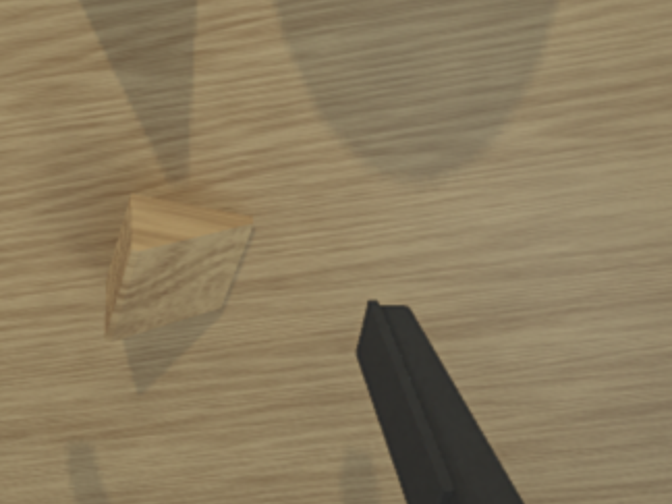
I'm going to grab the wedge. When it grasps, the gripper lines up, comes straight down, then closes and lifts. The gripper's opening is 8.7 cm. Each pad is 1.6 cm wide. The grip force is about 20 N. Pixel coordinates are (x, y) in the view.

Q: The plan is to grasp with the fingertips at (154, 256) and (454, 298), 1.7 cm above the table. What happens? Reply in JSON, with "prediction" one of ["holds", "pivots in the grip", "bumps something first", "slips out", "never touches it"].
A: {"prediction": "bumps something first"}
